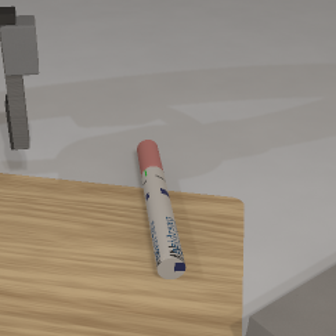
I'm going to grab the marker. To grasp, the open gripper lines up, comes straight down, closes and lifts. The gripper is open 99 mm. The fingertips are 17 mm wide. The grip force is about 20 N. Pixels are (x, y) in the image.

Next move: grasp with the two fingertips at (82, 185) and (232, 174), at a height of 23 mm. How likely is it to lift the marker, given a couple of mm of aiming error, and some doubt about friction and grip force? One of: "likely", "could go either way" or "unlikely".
unlikely
